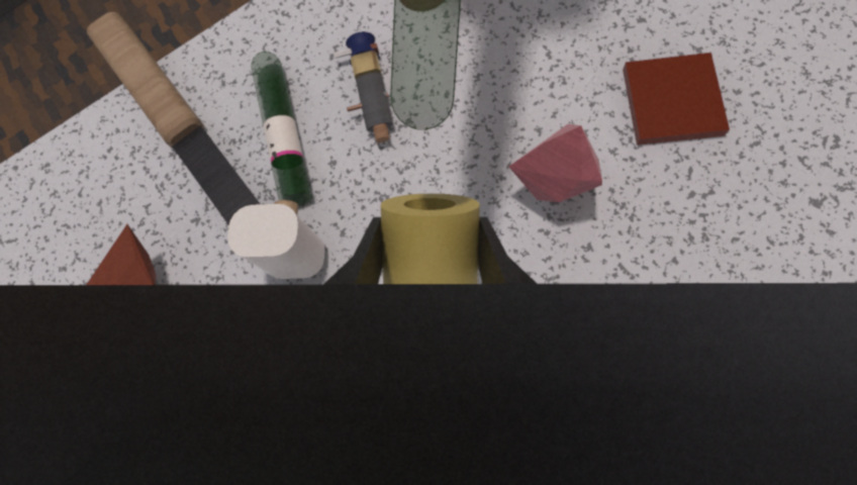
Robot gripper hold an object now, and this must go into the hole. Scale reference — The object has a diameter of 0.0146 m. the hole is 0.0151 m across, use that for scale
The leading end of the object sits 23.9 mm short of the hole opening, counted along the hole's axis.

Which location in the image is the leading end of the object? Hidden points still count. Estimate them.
(420,129)
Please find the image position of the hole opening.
(430,203)
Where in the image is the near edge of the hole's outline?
(430,210)
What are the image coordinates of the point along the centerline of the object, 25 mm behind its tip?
(426,13)
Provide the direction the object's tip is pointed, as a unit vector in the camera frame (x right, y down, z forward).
[-0.06, 0.97, 0.23]
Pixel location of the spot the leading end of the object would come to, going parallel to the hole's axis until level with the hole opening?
(421,229)
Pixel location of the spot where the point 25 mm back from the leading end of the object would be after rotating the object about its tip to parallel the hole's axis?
(419,12)
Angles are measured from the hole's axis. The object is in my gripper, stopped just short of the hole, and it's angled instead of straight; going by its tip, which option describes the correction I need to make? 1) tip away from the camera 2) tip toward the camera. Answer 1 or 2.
1
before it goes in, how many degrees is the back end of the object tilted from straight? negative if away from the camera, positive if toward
-4°
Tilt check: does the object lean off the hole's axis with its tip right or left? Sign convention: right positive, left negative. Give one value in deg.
-4
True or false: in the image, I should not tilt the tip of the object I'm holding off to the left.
True
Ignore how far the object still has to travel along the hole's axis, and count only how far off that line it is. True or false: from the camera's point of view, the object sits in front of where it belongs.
True
